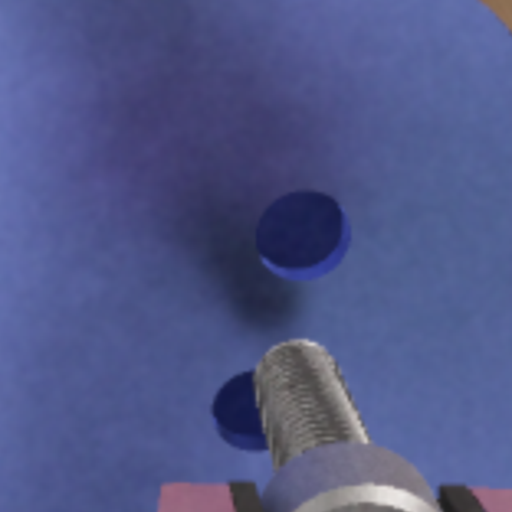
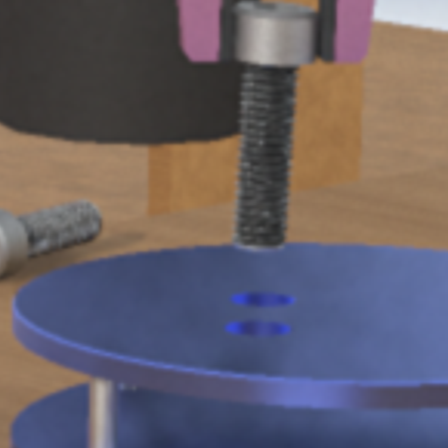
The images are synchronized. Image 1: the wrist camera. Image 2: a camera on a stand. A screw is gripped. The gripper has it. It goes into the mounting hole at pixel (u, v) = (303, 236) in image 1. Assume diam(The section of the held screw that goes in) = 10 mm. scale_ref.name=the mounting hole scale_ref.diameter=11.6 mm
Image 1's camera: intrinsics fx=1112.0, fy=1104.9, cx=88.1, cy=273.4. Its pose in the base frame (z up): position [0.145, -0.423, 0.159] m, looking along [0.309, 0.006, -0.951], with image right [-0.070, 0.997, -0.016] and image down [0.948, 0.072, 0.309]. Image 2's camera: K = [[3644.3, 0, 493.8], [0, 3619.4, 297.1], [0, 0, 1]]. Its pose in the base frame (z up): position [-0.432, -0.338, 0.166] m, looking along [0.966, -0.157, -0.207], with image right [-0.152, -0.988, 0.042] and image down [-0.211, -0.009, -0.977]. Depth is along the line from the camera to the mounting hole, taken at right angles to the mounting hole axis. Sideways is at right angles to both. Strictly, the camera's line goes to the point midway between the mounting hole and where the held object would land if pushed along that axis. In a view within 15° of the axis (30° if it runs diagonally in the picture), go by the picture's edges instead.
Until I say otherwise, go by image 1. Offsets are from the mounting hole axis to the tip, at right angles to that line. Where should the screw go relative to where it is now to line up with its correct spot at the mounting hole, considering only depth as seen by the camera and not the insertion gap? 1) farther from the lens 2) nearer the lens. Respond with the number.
2

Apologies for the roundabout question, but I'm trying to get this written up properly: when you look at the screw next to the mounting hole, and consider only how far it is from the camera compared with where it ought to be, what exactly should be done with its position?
Move it closer to the camera

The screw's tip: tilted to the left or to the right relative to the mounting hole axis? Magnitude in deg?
right, 1°

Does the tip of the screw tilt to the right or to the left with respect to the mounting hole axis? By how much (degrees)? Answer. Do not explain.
right, 1°

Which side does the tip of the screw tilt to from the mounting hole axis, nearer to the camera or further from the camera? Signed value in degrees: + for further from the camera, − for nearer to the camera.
2

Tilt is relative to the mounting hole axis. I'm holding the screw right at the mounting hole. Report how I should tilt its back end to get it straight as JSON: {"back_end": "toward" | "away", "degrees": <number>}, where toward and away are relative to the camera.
{"back_end": "away", "degrees": 2}
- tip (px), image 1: (296, 377)
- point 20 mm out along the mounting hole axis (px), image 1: (335, 288)
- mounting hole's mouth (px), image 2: (258, 328)
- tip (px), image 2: (258, 245)
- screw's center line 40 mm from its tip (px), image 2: (274, 22)
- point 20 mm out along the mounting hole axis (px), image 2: (261, 215)
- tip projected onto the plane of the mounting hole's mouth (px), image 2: (256, 311)
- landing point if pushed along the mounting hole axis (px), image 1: (280, 340)

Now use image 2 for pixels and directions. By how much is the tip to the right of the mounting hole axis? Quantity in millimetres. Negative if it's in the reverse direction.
-0.3
